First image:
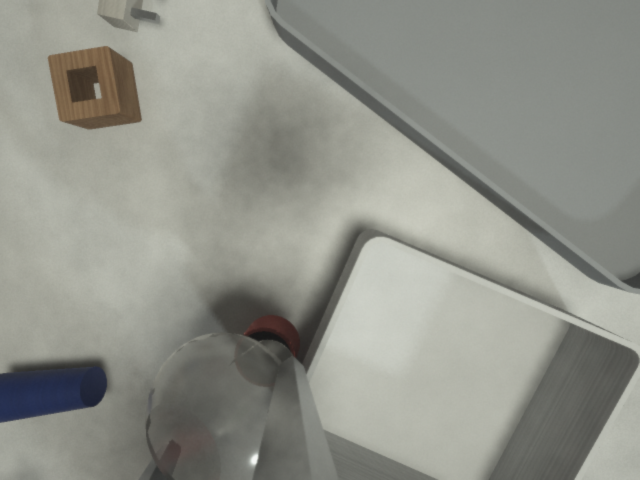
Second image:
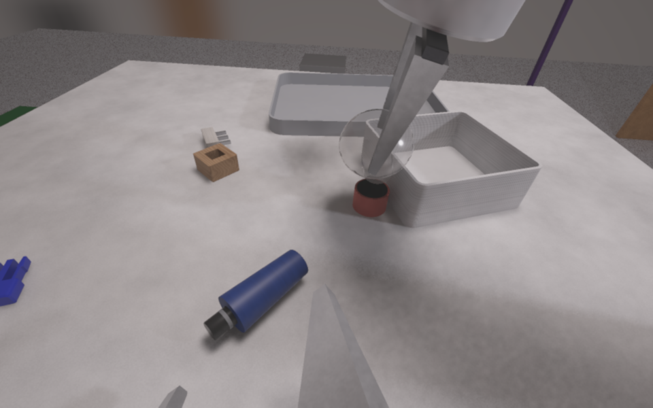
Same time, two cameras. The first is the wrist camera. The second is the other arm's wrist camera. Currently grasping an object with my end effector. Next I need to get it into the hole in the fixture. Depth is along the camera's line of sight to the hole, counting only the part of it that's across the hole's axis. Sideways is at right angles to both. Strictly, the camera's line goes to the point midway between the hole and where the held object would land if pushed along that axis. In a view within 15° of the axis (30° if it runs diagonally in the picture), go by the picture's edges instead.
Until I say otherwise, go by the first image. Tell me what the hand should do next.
Tilt the object's back end 17° right and 13° towards the camera, pivoting on its tip. Move the object 6 mm left and 5 mm away from the camera. Then push it straight in.
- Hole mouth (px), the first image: [264, 357]
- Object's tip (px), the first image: [274, 365]
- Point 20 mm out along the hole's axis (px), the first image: [254, 377]
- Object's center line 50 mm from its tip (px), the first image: [196, 435]
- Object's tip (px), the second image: [378, 172]
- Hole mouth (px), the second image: [372, 188]
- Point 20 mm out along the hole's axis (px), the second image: [375, 169]
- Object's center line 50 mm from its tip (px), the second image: [374, 130]
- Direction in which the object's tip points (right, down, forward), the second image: [0.19, 0.55, 0.82]
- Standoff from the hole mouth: 13 mm
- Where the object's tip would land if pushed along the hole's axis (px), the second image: [376, 184]
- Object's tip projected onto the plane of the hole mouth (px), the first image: [278, 353]

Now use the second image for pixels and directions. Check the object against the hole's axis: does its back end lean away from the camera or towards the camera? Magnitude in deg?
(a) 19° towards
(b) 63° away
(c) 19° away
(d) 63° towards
a

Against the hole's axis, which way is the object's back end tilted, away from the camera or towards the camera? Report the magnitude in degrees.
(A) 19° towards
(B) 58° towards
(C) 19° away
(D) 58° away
A
